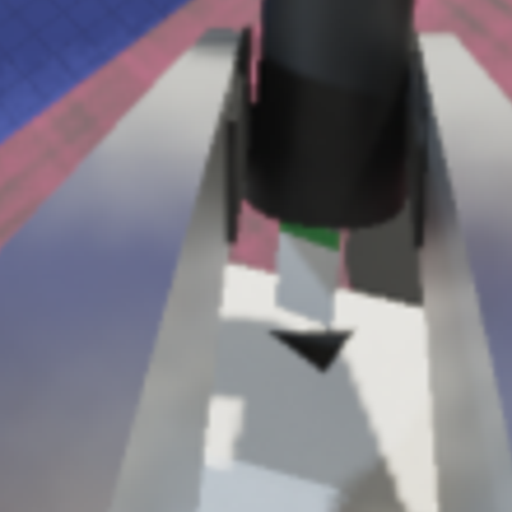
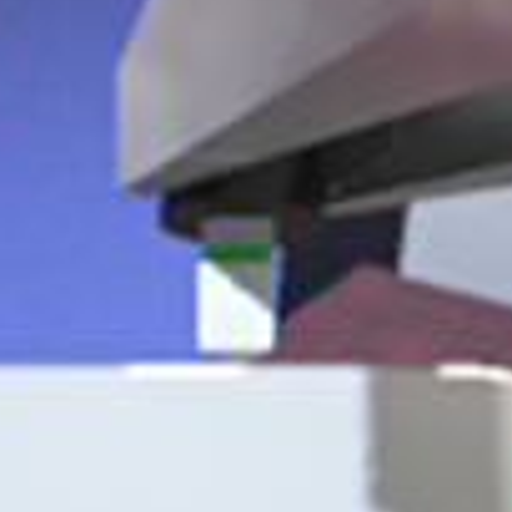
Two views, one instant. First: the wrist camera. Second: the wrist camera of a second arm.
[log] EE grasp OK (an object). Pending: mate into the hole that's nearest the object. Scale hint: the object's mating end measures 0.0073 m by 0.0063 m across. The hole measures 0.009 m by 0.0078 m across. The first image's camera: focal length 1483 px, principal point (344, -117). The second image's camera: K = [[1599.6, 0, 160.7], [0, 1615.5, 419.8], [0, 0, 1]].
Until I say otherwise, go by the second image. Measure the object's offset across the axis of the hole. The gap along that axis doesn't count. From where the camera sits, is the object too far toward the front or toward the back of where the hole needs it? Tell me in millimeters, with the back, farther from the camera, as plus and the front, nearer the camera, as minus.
-2.9 mm
